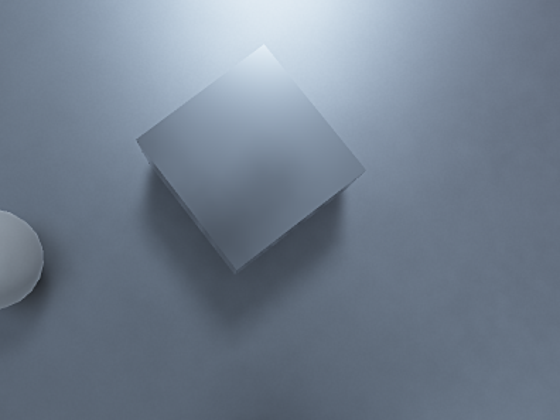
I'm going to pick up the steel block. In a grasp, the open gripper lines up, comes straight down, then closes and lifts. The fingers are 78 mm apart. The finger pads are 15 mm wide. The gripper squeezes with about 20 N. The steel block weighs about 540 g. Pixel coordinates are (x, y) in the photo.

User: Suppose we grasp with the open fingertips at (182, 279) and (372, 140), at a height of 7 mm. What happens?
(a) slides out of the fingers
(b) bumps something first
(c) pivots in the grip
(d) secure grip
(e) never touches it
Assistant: d
